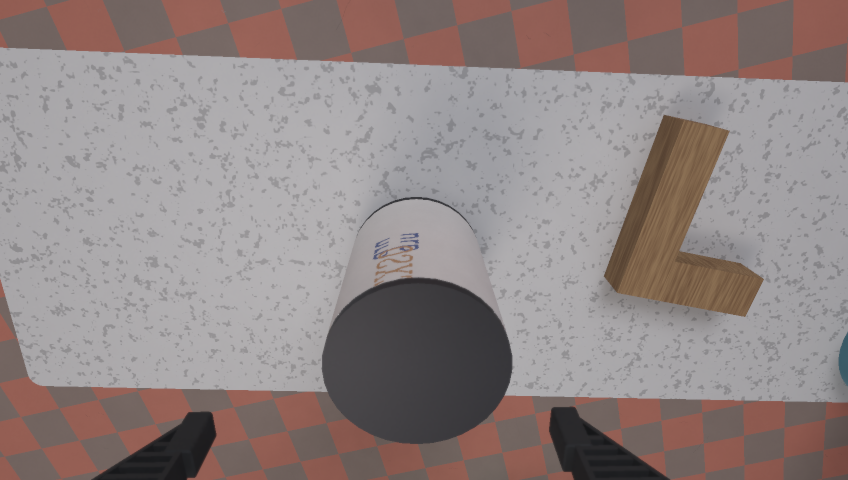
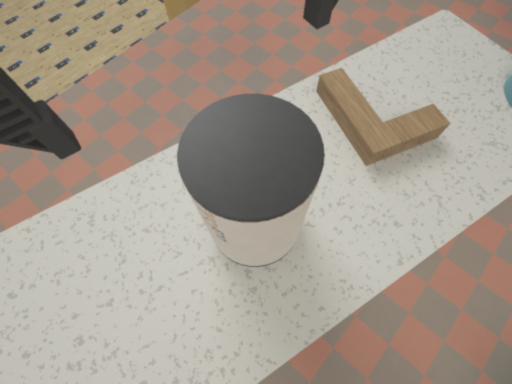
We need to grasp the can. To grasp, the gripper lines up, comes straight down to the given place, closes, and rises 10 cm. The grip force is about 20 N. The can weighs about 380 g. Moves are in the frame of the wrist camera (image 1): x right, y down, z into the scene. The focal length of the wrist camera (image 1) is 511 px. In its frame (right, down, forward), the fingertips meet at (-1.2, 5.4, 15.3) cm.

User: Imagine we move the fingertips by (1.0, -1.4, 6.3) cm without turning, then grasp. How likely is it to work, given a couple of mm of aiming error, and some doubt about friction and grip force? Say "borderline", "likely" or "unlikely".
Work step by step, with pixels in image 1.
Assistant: Open fingertips: (300, 337) and (537, 335)
Their height above the table: 9.0 cm
Way in: clear.
The fingers overlap it by 2.0 cm from their tips.
Width at the pads: 7.3 cm
Once gripped, the pads press on it head-on.
Weight: about 380 g
Center of mass: (416, 301), 0.4 cm horizontally from the middle of where it's gripped
The pads can hold that.
Answer: likely
